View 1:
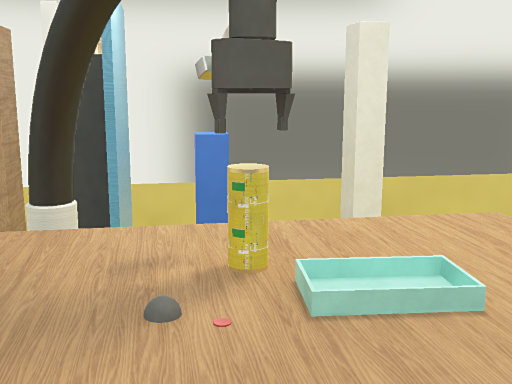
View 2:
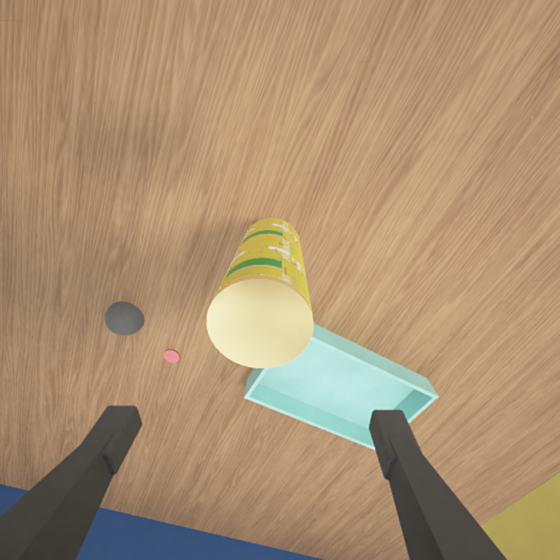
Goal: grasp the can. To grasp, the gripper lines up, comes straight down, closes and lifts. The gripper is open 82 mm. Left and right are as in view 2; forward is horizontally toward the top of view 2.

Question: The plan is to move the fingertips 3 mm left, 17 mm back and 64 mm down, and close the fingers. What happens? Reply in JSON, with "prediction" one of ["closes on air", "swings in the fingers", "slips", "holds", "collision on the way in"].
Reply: {"prediction": "slips"}

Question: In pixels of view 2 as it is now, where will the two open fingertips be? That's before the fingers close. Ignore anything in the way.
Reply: (193, 341) and (329, 343)

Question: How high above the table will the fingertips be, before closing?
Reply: 115 mm
